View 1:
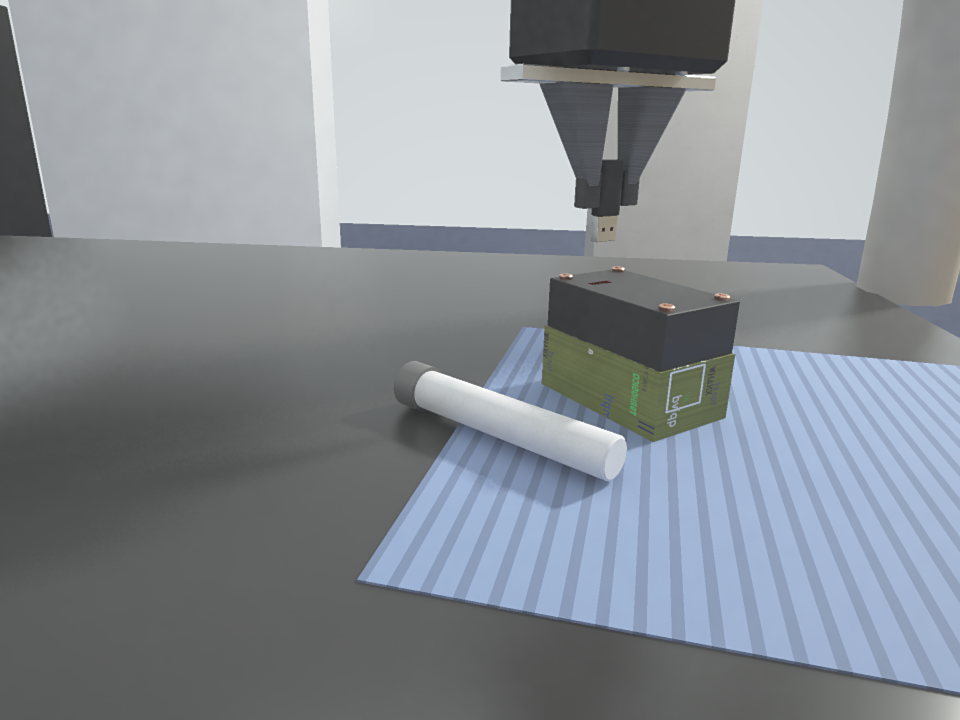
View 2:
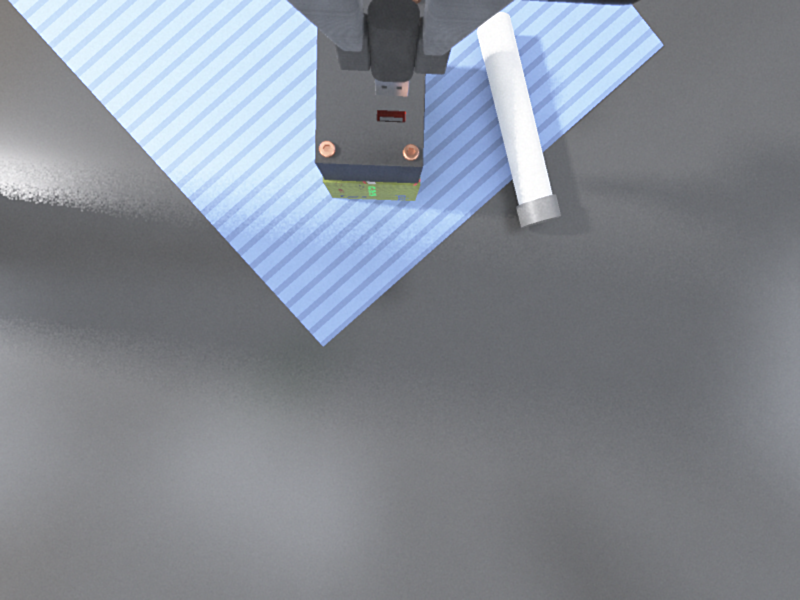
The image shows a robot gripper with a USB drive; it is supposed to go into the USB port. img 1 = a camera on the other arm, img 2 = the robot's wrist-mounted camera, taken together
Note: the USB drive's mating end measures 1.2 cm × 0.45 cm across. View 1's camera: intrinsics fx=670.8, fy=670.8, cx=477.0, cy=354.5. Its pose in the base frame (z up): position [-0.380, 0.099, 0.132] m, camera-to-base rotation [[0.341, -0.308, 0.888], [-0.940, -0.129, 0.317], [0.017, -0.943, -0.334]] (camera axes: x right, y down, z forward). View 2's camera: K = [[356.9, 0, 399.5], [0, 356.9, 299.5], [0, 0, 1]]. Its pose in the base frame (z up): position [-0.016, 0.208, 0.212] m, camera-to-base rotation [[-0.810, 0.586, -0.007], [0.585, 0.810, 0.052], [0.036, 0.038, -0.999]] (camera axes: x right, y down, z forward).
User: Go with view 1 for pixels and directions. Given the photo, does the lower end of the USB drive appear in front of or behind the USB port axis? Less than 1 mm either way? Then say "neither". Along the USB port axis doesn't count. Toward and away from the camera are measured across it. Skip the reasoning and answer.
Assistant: neither
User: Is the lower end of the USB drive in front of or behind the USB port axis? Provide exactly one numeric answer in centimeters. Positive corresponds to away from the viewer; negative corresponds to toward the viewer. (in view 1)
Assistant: 0.00
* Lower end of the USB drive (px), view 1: (603,240)
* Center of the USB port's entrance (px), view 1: (600,283)
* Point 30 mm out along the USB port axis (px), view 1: (604,220)
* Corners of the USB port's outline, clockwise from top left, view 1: (587,283), (606,280), (612,282), (593,285)
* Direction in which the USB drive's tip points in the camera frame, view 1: [-0.02, 0.94, 0.33]
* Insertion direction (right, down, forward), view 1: [-0.02, 0.94, 0.33]
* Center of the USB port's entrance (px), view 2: (391,116)
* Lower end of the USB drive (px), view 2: (391,89)
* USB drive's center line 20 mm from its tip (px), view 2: (392,54)
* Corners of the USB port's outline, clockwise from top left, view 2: (376,109), (405,111), (405,122), (376,121)
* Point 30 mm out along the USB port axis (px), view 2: (392,74)
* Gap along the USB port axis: 2.05 cm
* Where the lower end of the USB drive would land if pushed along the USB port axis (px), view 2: (391,116)
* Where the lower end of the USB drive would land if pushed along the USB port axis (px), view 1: (599,282)
